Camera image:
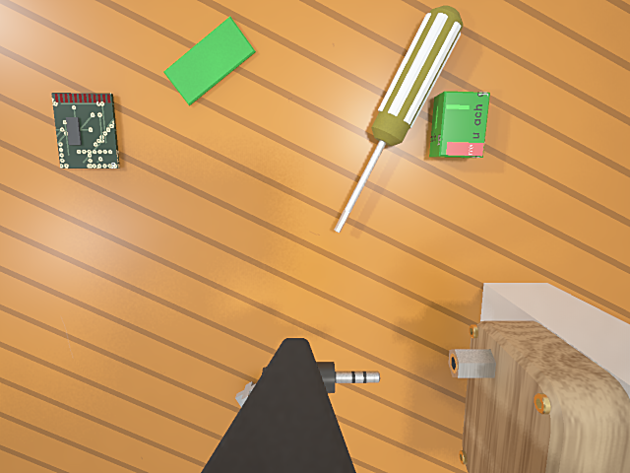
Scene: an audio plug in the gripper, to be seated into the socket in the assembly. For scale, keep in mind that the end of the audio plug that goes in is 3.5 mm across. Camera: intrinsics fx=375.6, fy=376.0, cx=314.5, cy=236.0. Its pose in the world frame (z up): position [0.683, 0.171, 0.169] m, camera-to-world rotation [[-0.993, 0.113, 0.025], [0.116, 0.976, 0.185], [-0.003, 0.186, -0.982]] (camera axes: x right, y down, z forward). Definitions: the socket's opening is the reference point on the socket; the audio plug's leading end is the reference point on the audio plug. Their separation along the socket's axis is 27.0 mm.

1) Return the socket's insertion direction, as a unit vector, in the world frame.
[-0.99, 0.12, 0.00]
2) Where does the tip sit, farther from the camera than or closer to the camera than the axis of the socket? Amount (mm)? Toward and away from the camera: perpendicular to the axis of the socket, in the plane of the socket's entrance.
Closer, 10.5 mm
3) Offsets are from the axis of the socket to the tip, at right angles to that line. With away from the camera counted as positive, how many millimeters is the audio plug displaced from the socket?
-10.5 mm
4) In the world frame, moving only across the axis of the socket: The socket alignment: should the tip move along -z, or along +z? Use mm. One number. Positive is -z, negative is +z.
11.2
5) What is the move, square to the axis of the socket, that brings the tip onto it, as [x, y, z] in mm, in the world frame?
[0.2, 1.7, -11.2]
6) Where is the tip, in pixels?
(379, 376)
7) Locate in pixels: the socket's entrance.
(453, 363)
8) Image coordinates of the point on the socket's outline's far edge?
(451, 363)
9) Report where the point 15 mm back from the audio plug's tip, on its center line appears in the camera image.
(330, 377)
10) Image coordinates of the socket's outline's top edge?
(452, 356)
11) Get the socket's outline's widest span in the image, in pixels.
13 px
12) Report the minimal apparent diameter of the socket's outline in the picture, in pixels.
4 px
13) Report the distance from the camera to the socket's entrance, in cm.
14.2 cm
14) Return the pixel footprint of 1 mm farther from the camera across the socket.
1.0
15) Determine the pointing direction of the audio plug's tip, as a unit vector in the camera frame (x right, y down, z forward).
[1.00, 0.00, 0.03]
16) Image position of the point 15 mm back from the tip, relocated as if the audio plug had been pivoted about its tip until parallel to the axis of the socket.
(330, 376)
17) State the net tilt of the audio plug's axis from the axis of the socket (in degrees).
2 degrees
